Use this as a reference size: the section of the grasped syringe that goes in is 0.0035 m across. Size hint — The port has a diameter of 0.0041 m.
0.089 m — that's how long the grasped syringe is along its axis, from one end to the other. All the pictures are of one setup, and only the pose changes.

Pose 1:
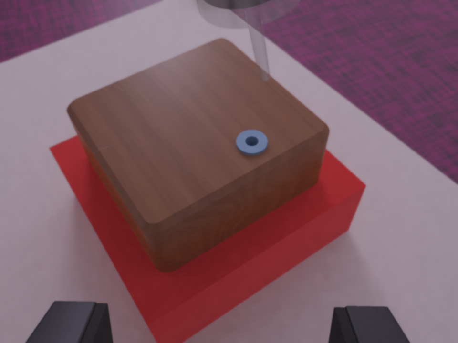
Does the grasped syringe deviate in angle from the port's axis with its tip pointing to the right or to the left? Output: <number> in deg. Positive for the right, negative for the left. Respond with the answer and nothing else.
10
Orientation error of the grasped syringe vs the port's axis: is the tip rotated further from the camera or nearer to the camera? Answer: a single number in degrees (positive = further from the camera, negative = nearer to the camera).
2
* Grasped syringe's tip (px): [264, 77]
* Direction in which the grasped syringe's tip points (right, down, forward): [0.21, 0.58, 0.79]

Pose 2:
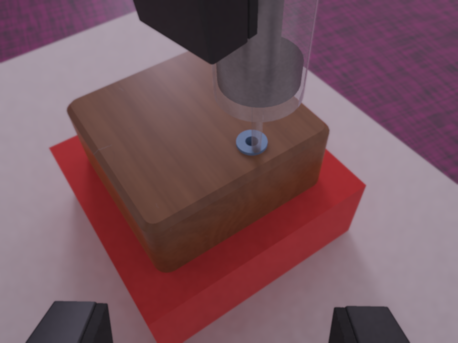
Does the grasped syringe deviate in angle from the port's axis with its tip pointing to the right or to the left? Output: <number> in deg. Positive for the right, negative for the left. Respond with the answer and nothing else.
0
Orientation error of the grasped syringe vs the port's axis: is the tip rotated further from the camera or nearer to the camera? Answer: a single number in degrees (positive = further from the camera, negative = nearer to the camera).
0
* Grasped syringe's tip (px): [256, 149]
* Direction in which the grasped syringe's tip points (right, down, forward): [0.03, 0.60, 0.80]

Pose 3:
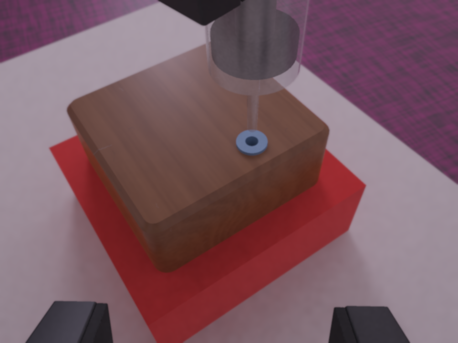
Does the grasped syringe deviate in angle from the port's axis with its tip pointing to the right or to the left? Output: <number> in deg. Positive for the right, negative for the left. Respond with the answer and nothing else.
0
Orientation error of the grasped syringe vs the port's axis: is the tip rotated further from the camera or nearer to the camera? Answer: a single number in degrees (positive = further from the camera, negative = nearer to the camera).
0
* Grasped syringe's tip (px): [252, 128]
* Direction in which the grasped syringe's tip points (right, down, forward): [0.03, 0.60, 0.80]
